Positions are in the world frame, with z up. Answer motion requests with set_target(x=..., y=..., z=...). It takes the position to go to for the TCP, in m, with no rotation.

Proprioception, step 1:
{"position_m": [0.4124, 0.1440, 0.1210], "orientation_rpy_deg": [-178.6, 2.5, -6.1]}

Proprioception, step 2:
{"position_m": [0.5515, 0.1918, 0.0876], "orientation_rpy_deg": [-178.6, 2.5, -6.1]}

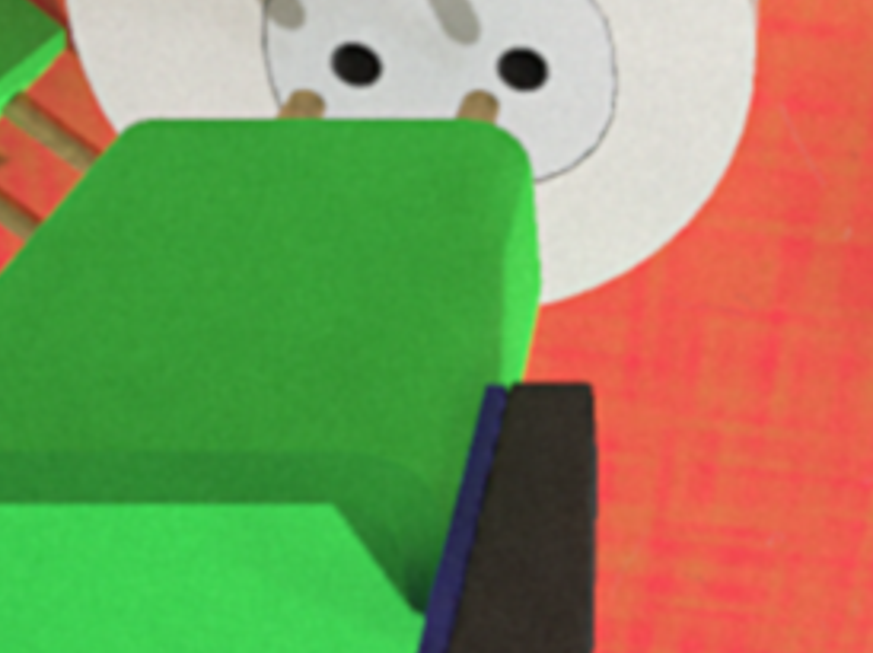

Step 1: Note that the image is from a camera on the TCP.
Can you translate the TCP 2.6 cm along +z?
set_target(x=0.5515, y=0.1918, z=0.1136)
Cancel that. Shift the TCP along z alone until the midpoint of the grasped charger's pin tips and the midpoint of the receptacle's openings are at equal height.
set_target(x=0.5515, y=0.1918, z=0.0829)
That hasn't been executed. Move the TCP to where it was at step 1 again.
set_target(x=0.4124, y=0.1440, z=0.1210)
